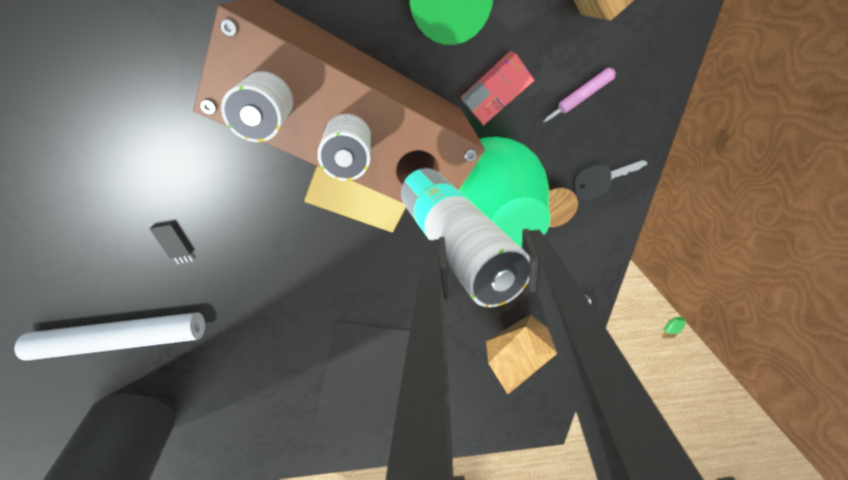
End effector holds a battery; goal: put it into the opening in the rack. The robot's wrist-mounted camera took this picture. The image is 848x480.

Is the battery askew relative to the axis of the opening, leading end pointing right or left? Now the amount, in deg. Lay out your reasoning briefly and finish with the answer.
Leading end at [423, 190]
50 mm back along its center line: [472, 246]
If it were straight, that would be at [437, 259]
The difference has a component of 37.3 px right
At about 2.96 px/mm, that's 37.3 / 2.96 = 12.6 mm
Its rear end leans asin(12.6 / 50) = 15° that way, so its leading end points left
So: left, 15°
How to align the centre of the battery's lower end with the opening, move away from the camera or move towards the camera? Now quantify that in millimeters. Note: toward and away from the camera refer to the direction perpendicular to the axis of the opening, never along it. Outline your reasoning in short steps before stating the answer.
Leading end at [423, 190], opening at [417, 170]
Gap along the axis ≈ 24.0 mm
Pushed straight in, it lands at [418, 168]
Its miss has a component of 2.0 px towards the camera
Scale that way ≈ 1.85 px/mm
Offset = 2.0 / 1.85 = 1.1 mm
So: away, 1.1 mm
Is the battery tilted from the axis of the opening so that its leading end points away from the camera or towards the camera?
away
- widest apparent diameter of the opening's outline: 43 px
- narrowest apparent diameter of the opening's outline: 40 px
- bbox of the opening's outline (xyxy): [395, 150, 439, 190]
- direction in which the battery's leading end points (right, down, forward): [-0.35, -0.47, 0.81]
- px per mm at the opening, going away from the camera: 1.8
